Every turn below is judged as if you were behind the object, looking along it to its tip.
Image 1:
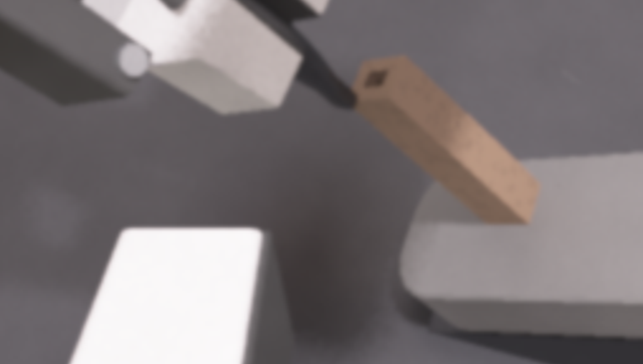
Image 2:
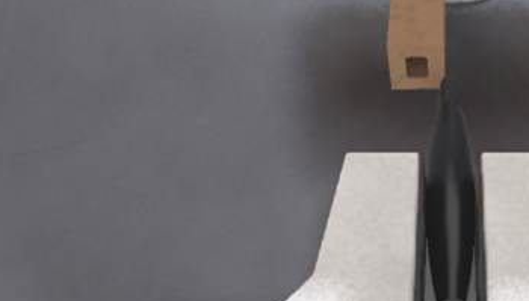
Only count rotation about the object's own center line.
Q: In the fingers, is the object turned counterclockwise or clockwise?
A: Clockwise
